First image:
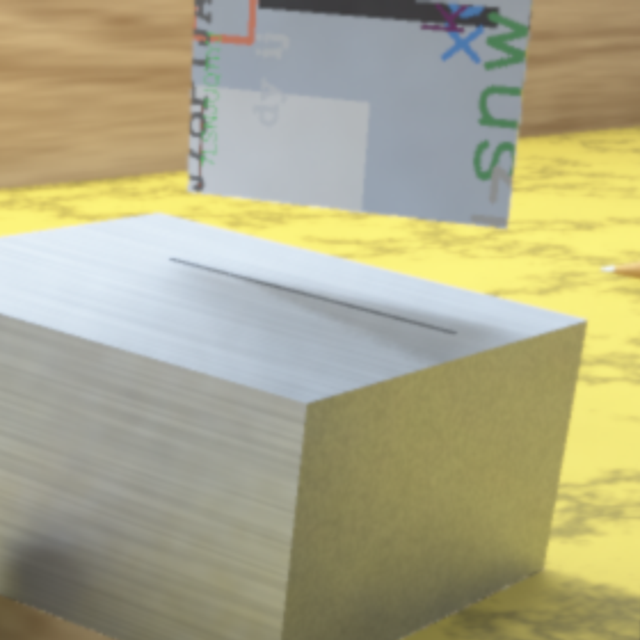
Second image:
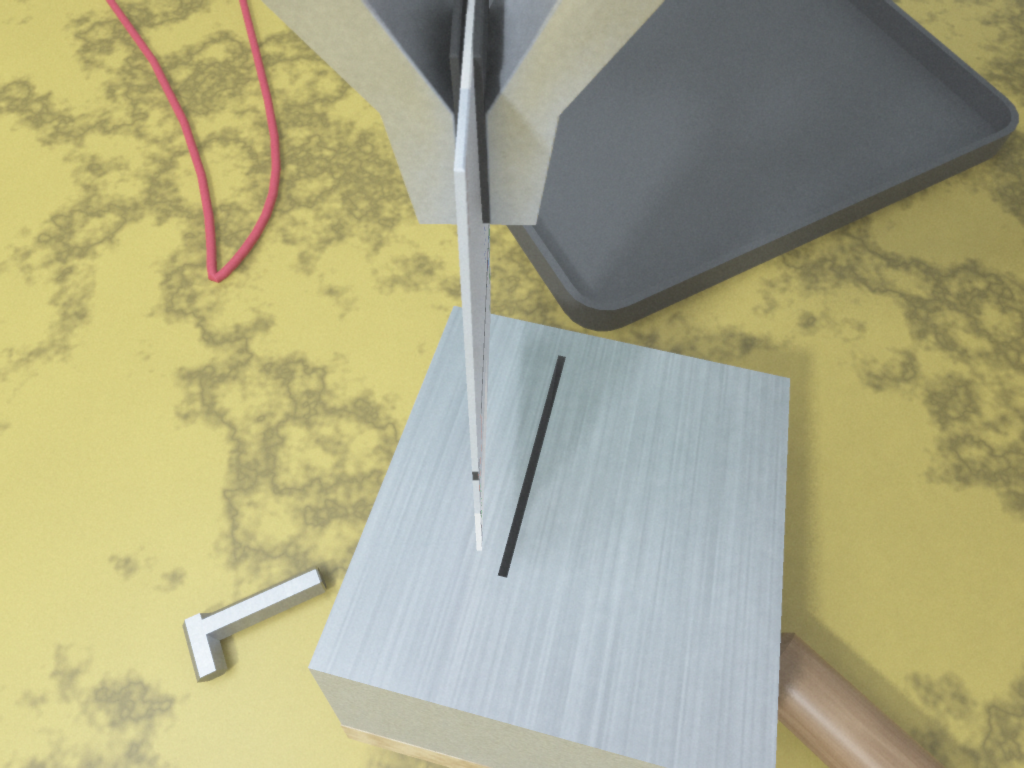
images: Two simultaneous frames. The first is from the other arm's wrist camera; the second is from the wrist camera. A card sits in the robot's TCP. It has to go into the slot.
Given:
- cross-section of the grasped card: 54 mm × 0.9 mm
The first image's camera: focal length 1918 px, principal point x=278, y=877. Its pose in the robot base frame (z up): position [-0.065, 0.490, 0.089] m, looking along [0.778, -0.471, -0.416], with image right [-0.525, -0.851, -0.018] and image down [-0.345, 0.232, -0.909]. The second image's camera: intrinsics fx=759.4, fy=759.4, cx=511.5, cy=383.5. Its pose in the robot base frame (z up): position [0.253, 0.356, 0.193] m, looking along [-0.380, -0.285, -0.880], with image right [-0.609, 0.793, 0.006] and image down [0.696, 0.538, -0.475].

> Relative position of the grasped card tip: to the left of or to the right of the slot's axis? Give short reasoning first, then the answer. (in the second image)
Tip at x=484, y=419, slot at x=535, y=455
Gap along the axis ≈ 11.6 mm
Pushed straight in, it lands at x=483, y=450
Its miss has a component of 51.7 px to the left
Scale that way ≈ 4.79 px/mm
Offset = 51.7 / 4.79 = 10.8 mm
=> Left
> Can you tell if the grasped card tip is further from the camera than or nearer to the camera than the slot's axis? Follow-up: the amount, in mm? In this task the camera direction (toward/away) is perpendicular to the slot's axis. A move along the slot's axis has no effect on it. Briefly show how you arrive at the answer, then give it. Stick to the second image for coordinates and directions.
The second image: tip at x=484, y=419, slot at x=535, y=455
The first image: tip at x=343, y=210, slot at x=307, y=294
Let g be the gap along the axis, d the offset away from the second image's camera, and s the offset to the right in the second image
s ≈ -10.8 mm
In the second image it looks 5.6 mm out along the axis: 0.52 g + 0.85 d + 0.06 s = 5.6
In the first image it looks 13.4 mm out along the axis: 0.98 g - 0.08 d - 0.2 s = 13.4
Solving: g = 11.5 mm, d = 0.3 mm
=> 0.3 mm further
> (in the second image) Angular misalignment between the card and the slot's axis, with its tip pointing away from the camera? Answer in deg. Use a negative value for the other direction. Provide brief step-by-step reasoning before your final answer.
Tip at x=484, y=419
50 mm back along its center line: x=479, y=239
If it were straight, that would be at x=488, y=225
The difference has a component of 13.5 px nearer to the camera
At about 4.82 px/mm, that's 13.5 / 4.82 = 2.8 mm
Its rear end leans asin(2.8 / 50) = 3° that way, so its tip points further from the camera
=> +3
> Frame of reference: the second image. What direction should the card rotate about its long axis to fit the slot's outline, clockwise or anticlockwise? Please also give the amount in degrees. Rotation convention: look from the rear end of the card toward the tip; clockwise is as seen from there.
13 degrees clockwise
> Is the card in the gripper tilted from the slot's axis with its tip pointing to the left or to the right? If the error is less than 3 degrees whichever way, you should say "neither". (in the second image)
neither
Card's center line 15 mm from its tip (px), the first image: x=350, y=109
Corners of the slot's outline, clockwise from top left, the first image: x=169, y=259, x=176, y=258, x=456, y=331, x=450, y=333
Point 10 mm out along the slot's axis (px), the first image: x=314, y=229
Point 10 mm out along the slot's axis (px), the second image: x=538, y=429
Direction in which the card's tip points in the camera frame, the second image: [-0.02, 0.55, 0.84]
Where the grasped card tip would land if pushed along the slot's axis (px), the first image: x=335, y=284
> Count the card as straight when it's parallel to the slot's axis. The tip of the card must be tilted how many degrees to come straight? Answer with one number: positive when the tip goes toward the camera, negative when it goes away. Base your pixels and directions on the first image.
-2°
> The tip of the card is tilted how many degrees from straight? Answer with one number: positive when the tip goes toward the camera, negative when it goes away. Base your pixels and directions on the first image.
+2°
